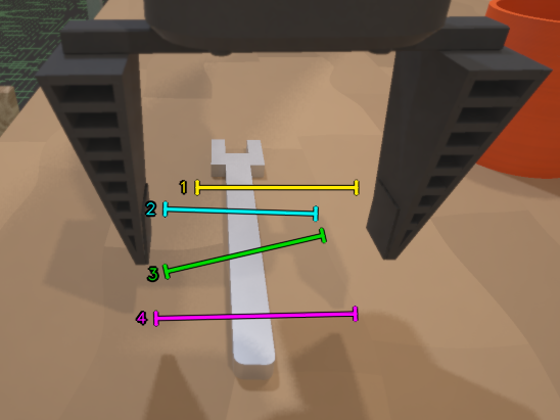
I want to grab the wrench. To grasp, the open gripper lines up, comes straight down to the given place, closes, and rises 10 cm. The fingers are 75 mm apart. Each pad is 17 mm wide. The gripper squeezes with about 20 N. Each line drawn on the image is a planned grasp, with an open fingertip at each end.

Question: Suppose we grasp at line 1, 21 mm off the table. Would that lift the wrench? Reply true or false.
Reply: false
